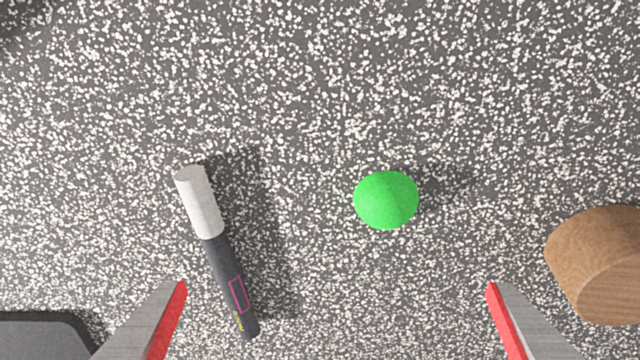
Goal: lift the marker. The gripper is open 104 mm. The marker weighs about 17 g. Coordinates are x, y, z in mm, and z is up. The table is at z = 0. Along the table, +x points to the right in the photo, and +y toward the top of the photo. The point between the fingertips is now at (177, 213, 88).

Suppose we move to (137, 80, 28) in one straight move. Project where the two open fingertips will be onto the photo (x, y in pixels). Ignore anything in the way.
(194, 345) and (348, 346)

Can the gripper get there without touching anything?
Yes.
